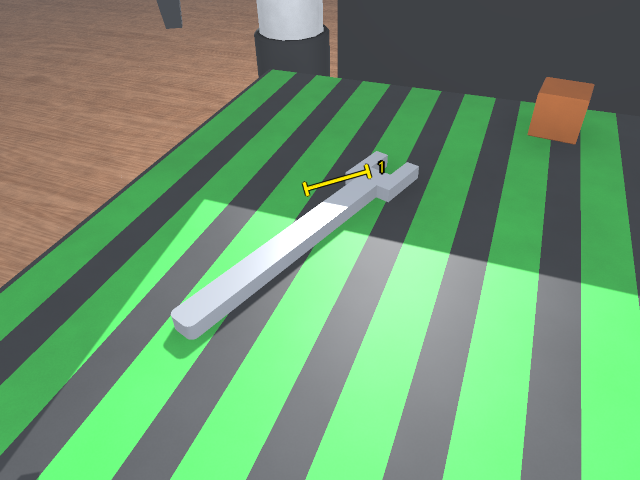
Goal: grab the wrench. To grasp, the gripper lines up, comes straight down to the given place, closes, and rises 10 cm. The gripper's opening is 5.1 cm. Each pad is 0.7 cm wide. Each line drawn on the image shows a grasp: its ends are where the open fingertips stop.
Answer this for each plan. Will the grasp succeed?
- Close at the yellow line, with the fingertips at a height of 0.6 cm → No.
